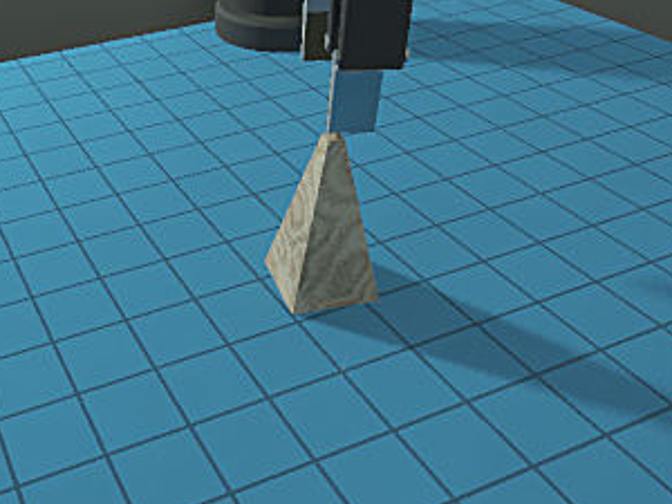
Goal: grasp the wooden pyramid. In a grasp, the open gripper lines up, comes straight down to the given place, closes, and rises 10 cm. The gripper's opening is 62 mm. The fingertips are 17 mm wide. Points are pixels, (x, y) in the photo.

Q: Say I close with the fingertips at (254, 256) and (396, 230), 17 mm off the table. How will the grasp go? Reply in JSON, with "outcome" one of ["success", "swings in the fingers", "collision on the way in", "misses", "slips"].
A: {"outcome": "success"}
